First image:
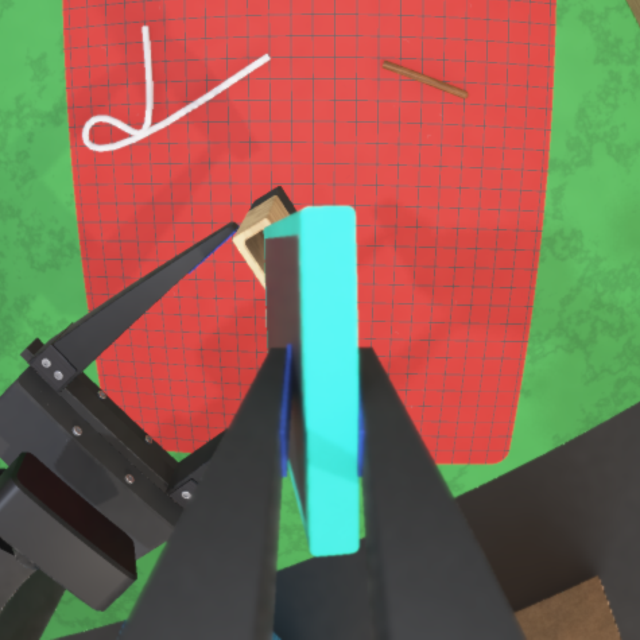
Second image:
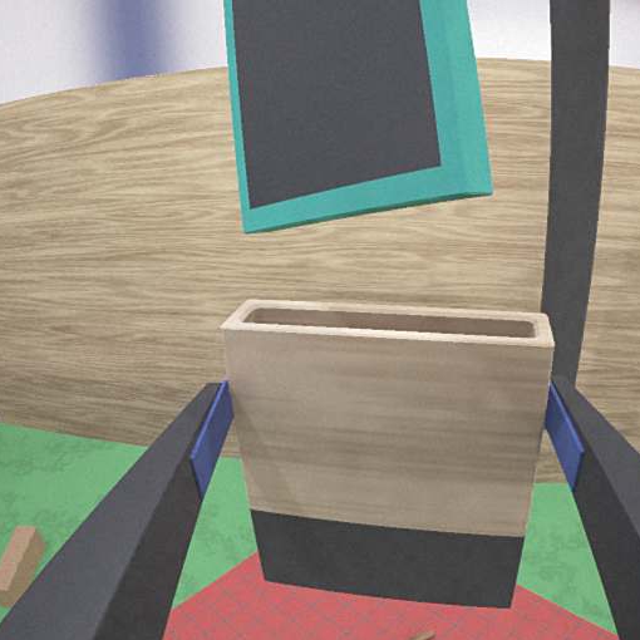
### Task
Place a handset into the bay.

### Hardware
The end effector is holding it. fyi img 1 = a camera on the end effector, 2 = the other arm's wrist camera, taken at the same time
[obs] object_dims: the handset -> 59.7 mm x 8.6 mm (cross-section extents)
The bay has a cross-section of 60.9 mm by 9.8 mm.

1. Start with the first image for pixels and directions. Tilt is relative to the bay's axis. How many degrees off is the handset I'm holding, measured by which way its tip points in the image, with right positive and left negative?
-6°
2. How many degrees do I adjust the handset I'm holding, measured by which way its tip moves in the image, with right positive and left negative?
6°
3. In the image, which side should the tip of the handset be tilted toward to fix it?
Right
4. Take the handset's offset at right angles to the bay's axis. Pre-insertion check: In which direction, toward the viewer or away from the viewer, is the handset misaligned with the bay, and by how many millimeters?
Toward the viewer, 3.2 mm
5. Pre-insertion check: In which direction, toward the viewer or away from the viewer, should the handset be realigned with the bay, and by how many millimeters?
Away from the viewer, 3.2 mm
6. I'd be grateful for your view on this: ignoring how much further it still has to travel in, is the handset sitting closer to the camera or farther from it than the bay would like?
closer
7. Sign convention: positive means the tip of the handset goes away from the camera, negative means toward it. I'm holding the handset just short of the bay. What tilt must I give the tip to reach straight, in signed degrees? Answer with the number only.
-16
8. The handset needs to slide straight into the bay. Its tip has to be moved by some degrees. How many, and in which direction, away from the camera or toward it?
16 degrees, toward the camera.
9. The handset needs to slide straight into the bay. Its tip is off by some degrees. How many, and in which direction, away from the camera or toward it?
16 degrees, away from the camera.
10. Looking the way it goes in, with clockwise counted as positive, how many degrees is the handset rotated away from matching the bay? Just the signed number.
+31
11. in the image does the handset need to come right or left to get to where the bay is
right
